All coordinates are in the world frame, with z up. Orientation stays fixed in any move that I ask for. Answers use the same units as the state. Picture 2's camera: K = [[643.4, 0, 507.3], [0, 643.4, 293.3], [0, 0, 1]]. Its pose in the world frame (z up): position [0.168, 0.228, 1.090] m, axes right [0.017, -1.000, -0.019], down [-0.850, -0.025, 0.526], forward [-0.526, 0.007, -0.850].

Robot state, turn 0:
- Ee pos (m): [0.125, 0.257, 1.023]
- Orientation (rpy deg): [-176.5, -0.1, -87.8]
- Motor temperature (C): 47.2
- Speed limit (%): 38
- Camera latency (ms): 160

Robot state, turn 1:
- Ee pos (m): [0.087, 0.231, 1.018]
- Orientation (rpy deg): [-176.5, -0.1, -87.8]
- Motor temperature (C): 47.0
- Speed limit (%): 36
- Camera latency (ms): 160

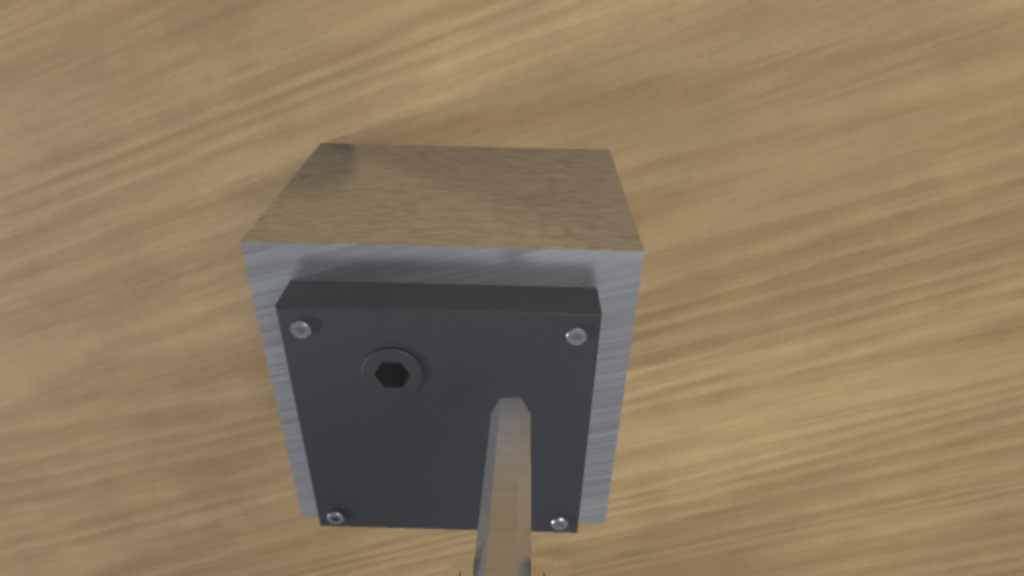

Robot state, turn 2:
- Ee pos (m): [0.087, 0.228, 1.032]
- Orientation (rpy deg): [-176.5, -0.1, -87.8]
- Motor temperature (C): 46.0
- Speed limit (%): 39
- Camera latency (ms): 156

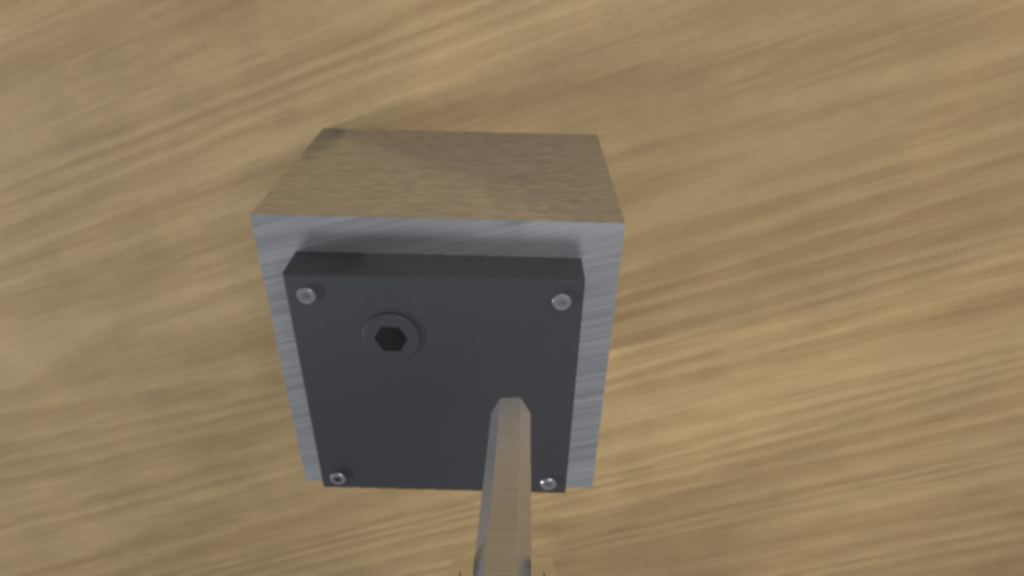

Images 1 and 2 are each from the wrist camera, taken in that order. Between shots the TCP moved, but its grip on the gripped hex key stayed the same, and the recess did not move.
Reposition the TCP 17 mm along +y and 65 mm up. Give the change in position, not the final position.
[0.000, 0.017, 0.065]

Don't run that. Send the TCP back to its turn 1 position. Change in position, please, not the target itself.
[0.000, 0.003, -0.014]

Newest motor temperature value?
46.0 C
